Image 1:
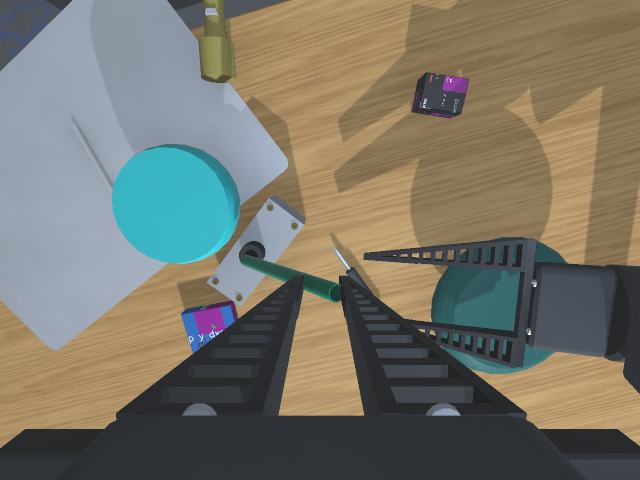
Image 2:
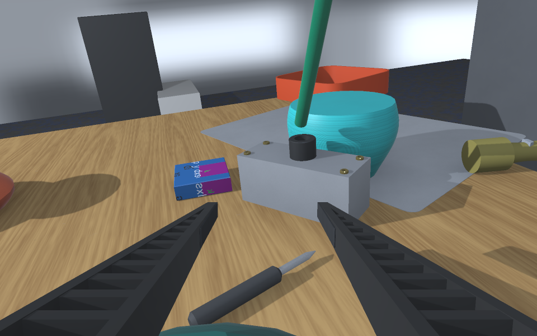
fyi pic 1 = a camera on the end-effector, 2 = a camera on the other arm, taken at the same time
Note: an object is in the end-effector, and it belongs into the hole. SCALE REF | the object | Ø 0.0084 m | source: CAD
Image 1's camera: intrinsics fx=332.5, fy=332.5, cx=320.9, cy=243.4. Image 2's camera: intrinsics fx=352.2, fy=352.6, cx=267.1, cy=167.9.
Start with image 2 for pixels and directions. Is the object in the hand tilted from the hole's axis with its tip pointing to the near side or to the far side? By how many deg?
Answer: far side, 31°
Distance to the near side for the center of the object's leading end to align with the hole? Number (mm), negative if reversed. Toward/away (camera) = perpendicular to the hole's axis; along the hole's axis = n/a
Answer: +1.7
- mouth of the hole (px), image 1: (250, 256)
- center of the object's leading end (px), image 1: (245, 260)
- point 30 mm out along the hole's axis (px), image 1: (241, 267)
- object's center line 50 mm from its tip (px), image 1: (272, 269)
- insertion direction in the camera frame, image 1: [0.00, -0.22, 0.98]
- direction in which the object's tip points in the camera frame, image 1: [-0.52, -0.08, 0.85]
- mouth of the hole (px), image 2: (302, 138)
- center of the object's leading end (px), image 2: (300, 122)
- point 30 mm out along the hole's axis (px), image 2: (300, 94)
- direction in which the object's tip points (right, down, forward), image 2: [-0.05, 0.58, 0.81]
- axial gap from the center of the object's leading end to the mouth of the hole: 10.3 mm
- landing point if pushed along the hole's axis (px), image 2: (301, 137)
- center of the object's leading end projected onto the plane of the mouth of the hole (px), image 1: (248, 256)
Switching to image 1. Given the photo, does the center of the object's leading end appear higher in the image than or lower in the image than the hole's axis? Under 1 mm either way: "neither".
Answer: neither
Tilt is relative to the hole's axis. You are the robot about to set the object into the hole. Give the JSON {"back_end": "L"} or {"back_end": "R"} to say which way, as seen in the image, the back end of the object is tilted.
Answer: {"back_end": "R"}
